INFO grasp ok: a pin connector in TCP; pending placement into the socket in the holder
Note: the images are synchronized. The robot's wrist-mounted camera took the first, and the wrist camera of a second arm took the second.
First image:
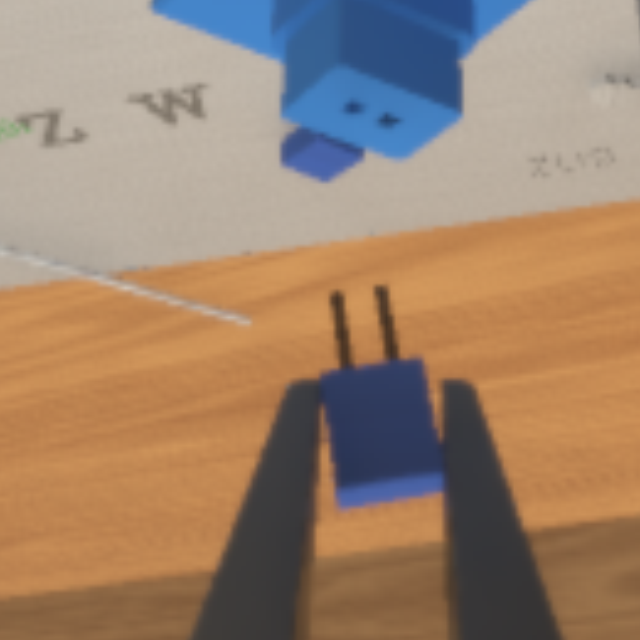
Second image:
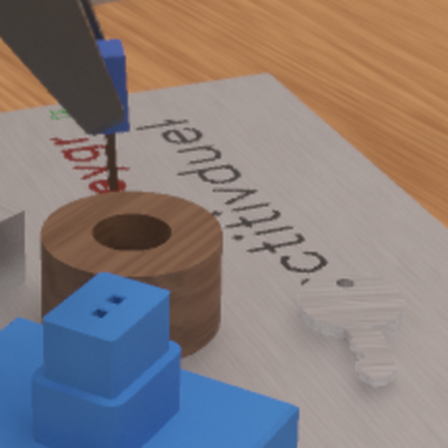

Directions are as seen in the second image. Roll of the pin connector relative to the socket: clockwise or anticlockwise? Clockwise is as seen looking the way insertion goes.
Anticlockwise
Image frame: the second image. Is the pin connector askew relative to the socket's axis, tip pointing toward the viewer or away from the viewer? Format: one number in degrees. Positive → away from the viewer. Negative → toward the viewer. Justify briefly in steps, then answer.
If it were straight, the pin connector would be seen about 63° from end-on
It's seen about 73° from end-on
Its back end leans 73 - 63 = 10° away from the viewer, so its tip points toward the viewer
Answer: -10
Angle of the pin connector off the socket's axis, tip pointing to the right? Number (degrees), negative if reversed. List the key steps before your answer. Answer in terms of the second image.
Tip at [112, 184]
20 mm back along its center line: [105, 64]
If it were straight, that would be at [112, 70]
The difference has a component of 7.6 px to the left
At about 6.32 px/mm, that's 7.6 / 6.32 = 1.2 mm
Its back end leans asin(1.2 / 20) = 3° that way, so its tip points to the right
Answer: 3
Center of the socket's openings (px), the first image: [372, 116]
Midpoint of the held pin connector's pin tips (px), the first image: [358, 291]
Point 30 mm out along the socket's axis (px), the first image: [369, 346]
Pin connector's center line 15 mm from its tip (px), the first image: [378, 418]
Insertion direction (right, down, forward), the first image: [0.00, -0.81, 0.59]
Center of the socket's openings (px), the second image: [107, 305]
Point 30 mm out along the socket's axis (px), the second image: [107, 143]
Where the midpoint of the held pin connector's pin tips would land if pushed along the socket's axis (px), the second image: [112, 309]
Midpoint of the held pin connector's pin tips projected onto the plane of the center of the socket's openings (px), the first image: [361, 119]
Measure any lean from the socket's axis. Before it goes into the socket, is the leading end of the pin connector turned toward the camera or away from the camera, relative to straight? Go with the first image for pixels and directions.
away
